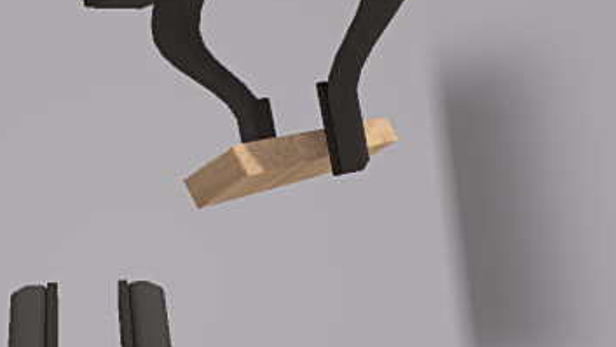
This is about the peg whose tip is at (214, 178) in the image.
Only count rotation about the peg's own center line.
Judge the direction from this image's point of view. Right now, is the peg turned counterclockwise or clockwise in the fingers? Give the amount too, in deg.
Counterclockwise, 19°
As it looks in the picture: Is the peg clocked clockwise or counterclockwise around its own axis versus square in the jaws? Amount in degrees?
Counterclockwise, 19°
